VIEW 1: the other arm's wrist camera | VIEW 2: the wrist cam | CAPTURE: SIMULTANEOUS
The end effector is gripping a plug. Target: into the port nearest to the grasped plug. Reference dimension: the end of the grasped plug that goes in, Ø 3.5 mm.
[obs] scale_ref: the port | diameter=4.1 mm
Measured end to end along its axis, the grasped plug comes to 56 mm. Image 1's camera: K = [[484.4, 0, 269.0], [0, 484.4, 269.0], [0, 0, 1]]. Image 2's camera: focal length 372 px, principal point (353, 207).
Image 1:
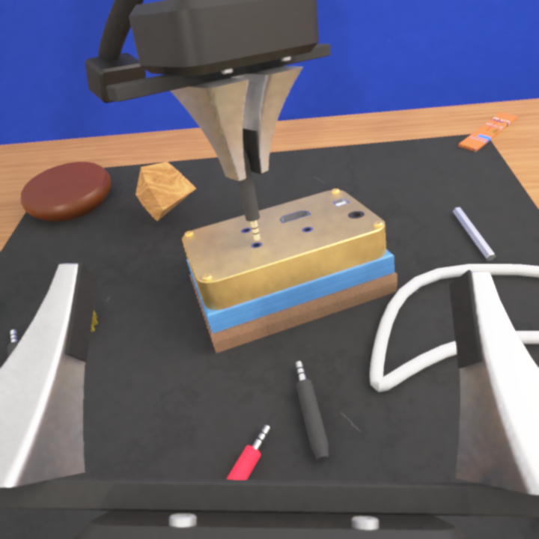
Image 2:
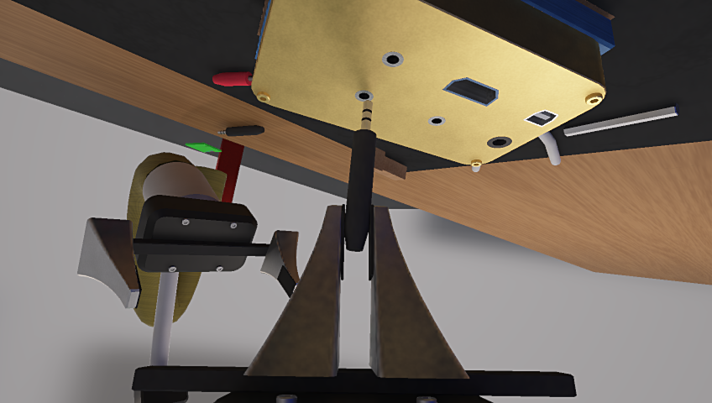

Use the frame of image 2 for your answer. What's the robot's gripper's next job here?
Shift the plug 1.7 mm left and 0.6 mm away from the camera. Then push it straight in.
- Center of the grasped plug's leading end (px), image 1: (257, 239)
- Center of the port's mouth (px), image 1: (256, 245)
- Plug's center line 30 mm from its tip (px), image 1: (247, 192)
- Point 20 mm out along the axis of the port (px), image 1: (250, 214)
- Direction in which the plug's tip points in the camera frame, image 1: [0.16, 0.84, 0.52]
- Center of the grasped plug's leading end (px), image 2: (368, 101)
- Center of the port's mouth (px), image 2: (364, 96)
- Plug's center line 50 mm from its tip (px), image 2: (356, 232)
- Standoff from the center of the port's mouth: 2.8 mm
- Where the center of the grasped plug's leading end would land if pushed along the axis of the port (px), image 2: (368, 95)
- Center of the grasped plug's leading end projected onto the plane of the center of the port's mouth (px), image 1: (258, 243)
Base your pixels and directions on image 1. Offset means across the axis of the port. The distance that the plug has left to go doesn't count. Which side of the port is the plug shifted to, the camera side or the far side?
The far side, 1.4 mm.
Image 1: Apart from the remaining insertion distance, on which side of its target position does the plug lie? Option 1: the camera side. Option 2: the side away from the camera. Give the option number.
2
